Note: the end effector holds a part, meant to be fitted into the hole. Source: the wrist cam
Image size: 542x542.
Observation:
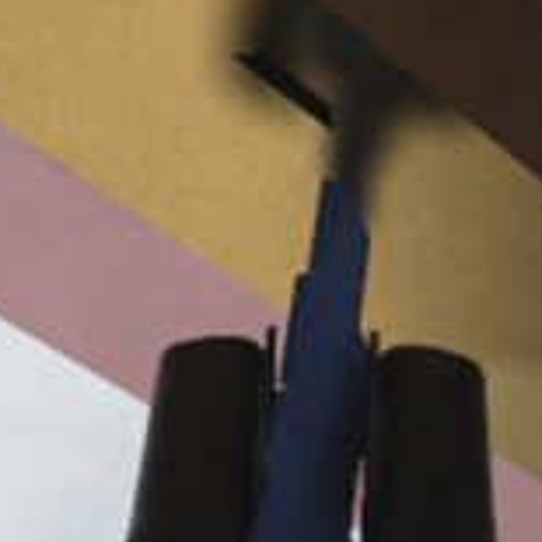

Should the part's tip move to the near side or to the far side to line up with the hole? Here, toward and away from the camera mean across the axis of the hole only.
Near side
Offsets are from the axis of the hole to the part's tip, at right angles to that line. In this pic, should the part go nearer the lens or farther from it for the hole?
Nearer
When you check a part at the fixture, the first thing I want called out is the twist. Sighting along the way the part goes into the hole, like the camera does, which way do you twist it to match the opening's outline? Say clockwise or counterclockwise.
counterclockwise
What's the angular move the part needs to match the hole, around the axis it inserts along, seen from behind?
26 degrees counterclockwise
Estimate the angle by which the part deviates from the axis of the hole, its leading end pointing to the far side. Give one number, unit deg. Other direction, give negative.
-1
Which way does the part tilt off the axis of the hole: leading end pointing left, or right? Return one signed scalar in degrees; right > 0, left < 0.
1
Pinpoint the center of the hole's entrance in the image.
(290, 87)
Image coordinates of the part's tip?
(350, 213)
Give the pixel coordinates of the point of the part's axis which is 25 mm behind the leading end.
(307, 516)
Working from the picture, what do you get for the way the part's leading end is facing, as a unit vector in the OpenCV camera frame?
[0.14, -0.82, 0.56]
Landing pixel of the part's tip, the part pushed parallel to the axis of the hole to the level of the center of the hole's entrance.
(350, 211)
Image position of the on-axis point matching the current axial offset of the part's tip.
(289, 89)
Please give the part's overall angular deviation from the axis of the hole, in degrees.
2 degrees
